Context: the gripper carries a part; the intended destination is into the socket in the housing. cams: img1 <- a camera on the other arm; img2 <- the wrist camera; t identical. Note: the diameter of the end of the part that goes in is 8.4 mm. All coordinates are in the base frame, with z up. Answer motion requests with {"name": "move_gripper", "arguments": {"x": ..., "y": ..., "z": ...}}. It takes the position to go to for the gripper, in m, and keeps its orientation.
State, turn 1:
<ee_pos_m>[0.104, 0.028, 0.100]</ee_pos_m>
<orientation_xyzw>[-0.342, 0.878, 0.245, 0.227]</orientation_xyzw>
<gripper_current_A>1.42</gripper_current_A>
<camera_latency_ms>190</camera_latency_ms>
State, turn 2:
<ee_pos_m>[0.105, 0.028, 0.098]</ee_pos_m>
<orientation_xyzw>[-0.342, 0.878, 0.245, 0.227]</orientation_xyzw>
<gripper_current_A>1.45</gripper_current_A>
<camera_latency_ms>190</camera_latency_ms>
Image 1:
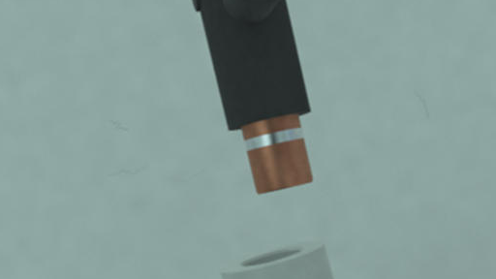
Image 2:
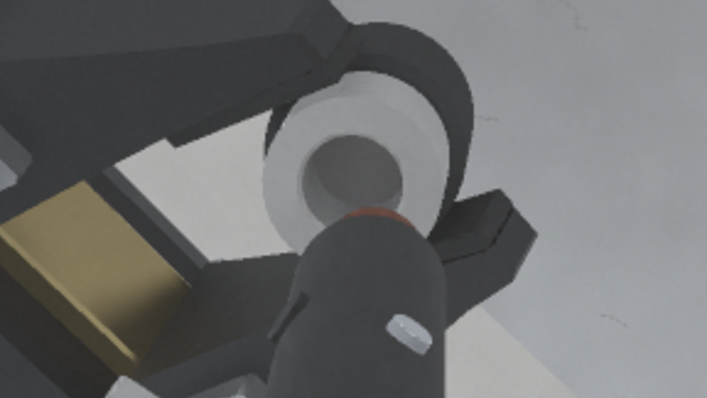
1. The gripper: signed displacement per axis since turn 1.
[0.001, 0.000, -0.002]
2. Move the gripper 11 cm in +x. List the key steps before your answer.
Now at [0.105, 0.028, 0.098]
Move by [0.110, 0.000, 0.000]
x: 0.105 + 0.110 = 0.215
y: 0.028 + 0.000 = 0.028
z: 0.098 + 0.000 = 0.098
=> {"name": "move_gripper", "arguments": {"x": 0.215, "y": 0.028, "z": 0.098}}
